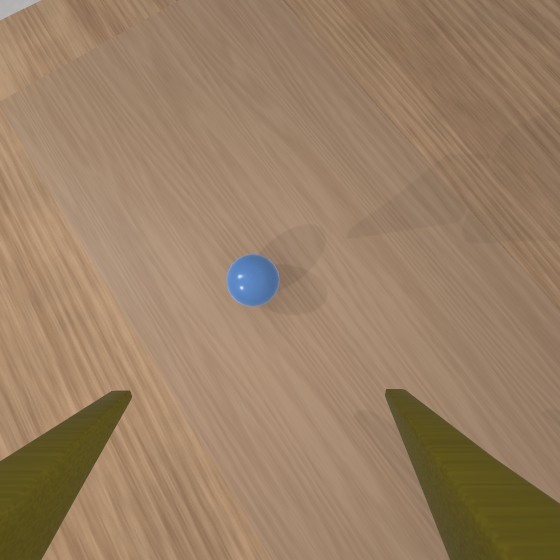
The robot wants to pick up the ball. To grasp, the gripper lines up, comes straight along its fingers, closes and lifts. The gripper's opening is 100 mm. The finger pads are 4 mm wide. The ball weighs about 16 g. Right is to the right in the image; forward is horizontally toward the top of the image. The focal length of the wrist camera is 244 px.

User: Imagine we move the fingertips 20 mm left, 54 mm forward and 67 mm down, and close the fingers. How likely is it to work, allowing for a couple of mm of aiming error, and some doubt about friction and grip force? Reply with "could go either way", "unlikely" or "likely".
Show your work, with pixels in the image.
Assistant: Open fingertips: [168, 283] and [311, 282]
Their height above the table: 19 mm
Way in: clear.
The fingers overlap it by 16 mm from their tips.
Width at the pads: 36 mm
Once gripped, the pads press on it about 15° from head-on.
Weight: about 16 g
Center of mass: [253, 280]
The pads can hold that.
Answer: likely

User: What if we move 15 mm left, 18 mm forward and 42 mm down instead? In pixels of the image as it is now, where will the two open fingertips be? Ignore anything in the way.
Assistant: [152, 337] and [326, 336]

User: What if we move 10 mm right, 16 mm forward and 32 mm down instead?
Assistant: [189, 342] and [377, 341]
